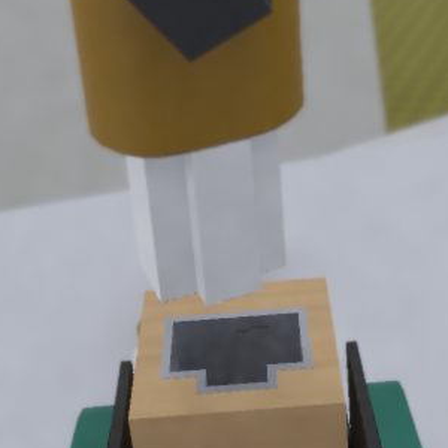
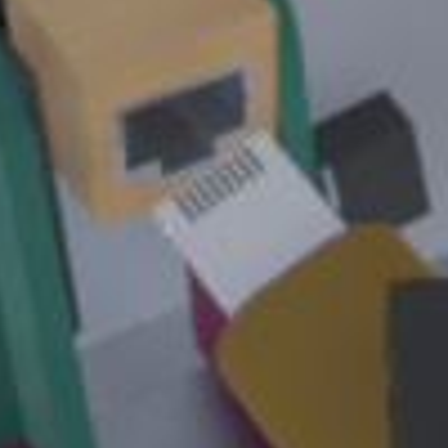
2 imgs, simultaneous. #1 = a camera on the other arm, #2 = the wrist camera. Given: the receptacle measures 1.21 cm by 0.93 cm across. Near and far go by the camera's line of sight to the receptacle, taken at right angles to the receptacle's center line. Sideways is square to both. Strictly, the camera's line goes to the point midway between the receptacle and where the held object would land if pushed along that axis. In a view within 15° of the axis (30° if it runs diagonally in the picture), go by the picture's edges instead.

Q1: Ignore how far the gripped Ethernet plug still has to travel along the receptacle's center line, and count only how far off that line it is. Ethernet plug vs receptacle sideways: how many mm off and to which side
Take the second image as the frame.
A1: 1.4 mm, left
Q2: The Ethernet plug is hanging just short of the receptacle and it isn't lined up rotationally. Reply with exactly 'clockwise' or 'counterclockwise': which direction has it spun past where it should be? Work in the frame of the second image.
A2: counterclockwise
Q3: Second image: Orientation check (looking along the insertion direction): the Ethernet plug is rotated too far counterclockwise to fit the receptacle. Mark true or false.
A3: True
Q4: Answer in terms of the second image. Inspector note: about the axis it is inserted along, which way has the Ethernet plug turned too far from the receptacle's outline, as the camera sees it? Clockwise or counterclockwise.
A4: counterclockwise
